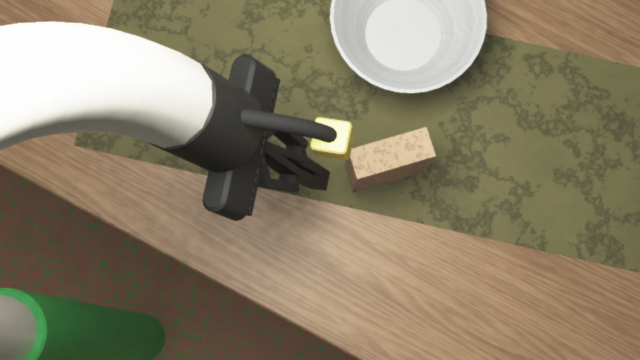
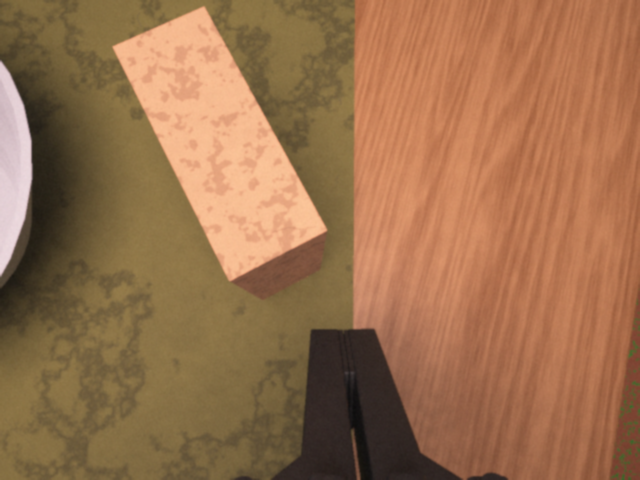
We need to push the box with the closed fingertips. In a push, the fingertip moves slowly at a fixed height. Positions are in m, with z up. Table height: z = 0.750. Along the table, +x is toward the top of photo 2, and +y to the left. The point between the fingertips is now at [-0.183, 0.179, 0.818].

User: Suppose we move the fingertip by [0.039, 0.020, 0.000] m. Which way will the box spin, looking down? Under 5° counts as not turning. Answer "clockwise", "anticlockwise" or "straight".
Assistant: straight

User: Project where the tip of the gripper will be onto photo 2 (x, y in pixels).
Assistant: [280, 231]

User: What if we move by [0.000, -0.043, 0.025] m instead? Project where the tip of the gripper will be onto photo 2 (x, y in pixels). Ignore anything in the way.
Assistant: [520, 360]

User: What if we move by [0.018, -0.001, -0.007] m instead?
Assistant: [344, 297]

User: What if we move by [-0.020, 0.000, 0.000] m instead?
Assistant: [343, 422]

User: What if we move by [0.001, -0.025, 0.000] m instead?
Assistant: [423, 351]

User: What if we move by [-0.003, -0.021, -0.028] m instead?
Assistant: [392, 358]

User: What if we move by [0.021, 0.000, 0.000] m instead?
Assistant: [341, 286]

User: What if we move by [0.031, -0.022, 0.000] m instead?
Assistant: [408, 254]

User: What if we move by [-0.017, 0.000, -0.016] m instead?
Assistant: [340, 404]
